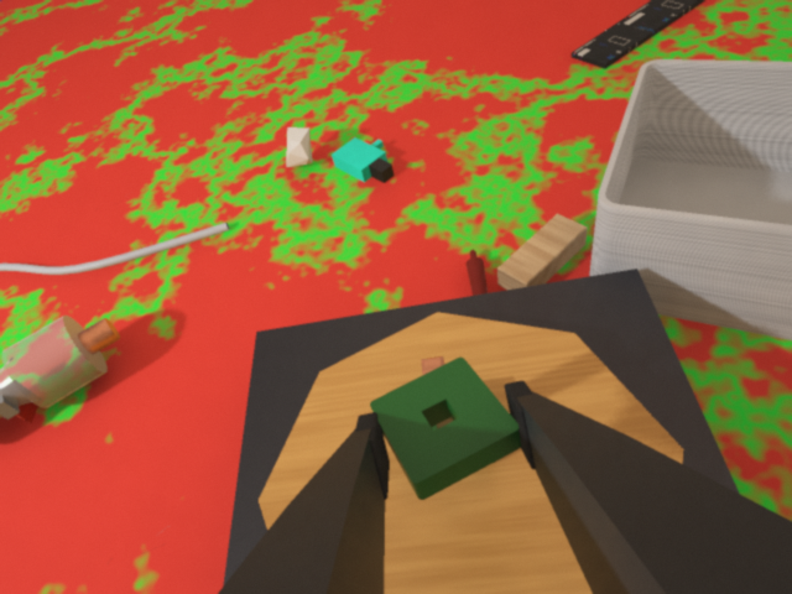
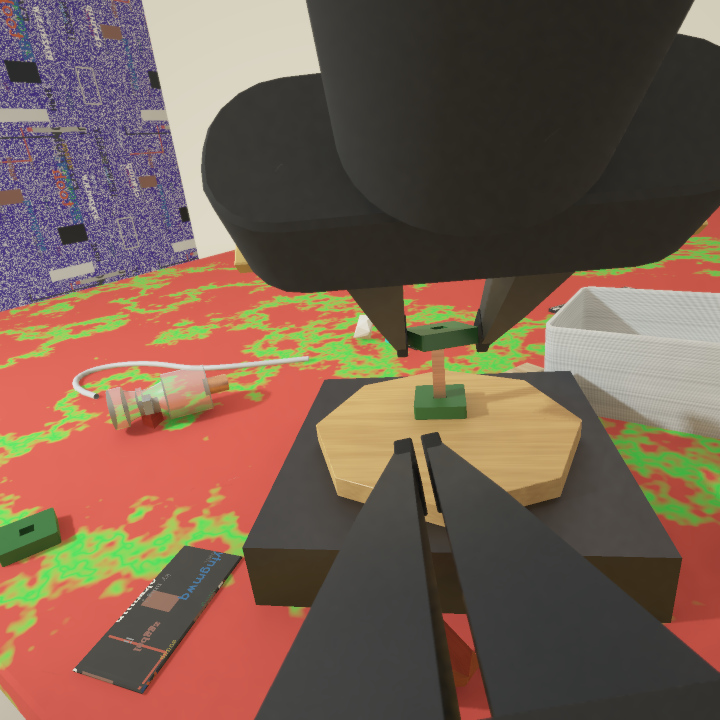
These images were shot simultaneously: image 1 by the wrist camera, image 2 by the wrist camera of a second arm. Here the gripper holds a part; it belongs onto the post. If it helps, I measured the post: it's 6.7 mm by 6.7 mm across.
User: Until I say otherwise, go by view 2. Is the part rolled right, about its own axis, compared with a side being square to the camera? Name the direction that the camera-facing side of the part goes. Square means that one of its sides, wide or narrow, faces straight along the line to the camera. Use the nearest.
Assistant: yes
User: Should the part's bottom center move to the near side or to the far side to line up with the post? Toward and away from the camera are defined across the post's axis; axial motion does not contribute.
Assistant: far side
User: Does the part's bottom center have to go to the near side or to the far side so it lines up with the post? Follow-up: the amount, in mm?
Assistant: far side, 25.1 mm
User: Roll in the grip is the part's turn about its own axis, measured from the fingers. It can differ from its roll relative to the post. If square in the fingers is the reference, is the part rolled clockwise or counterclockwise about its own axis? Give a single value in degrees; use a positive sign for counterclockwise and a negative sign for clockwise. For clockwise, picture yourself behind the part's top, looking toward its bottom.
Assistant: +17.7
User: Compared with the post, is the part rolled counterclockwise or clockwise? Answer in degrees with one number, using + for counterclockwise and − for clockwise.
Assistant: +22.9
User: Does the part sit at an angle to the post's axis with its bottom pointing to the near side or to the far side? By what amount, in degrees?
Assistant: near side, 9.7 degrees
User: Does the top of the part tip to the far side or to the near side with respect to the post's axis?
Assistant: far side
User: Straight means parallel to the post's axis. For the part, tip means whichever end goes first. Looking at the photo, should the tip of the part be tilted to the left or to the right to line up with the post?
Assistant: To the left.
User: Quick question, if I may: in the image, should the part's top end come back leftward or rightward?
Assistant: It should come back 1.8° rightward.
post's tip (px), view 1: [432, 365]
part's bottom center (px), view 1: [445, 432]
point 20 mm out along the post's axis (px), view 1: [422, 324]
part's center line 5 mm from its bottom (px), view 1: [441, 421]
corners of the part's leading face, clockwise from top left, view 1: [375, 420], [466, 374], [524, 447], [420, 502]
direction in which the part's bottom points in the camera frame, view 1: [0.25, 0.73, 0.64]
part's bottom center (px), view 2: [440, 343]
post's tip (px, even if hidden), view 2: [437, 337]
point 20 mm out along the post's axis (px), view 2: [435, 301]
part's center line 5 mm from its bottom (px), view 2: [439, 333]
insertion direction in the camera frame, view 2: [0.10, 0.92, 0.37]
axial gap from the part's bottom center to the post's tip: 6.2 mm
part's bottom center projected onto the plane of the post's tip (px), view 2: [440, 355]
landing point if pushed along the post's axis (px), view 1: [448, 443]
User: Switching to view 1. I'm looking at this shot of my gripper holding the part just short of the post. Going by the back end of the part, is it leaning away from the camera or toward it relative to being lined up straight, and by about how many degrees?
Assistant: Away from the camera, 9.8°
